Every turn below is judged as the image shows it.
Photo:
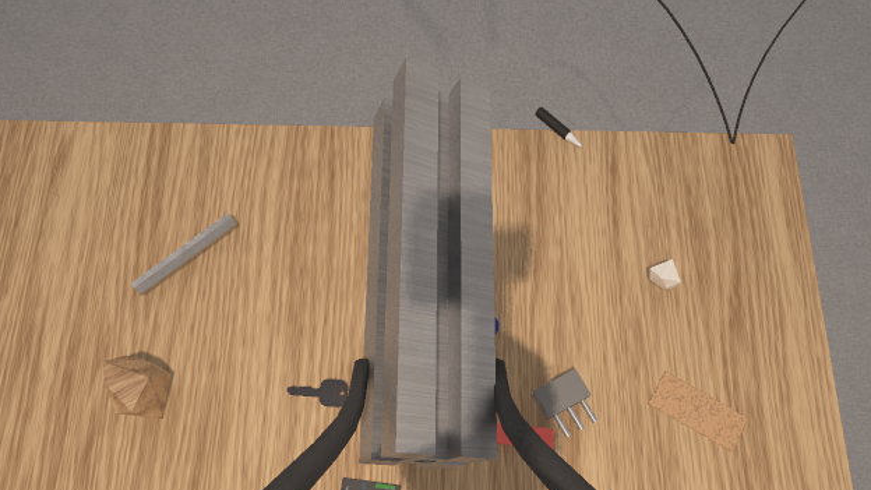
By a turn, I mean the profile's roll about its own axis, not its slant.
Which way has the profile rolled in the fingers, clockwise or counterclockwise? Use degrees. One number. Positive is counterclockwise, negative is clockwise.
-25

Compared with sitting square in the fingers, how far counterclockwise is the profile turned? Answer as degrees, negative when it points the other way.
-25
